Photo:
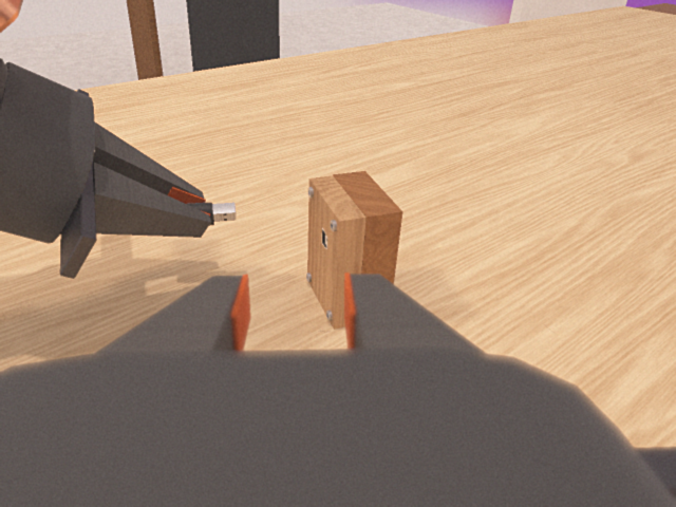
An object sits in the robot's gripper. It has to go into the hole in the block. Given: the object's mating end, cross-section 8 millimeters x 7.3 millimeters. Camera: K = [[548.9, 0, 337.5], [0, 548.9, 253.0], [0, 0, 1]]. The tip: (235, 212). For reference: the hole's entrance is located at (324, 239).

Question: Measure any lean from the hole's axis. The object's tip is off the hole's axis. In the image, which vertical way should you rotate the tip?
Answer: Up
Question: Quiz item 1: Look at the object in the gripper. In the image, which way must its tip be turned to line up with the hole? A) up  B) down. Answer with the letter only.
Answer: A
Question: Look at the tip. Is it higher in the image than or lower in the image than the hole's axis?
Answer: Higher
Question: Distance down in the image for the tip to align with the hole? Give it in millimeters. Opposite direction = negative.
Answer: 20.9
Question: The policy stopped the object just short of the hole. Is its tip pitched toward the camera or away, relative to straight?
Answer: Its tip is pitched toward the camera.
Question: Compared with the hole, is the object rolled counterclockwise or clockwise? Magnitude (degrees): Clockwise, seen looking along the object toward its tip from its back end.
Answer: Unclear from this view: somewhere between 21° clockwise and 13° counterclockwise. I'd look again from closer, or from another side.
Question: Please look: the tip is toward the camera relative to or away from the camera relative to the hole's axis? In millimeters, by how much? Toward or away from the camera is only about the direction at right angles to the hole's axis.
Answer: Away, 33.0 mm
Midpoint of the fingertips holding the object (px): (203, 214)
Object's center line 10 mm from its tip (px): (217, 213)
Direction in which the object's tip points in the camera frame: [0.99, -0.08, 0.15]
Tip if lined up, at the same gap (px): (251, 250)
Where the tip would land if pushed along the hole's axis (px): (302, 203)
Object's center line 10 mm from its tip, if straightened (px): (217, 214)
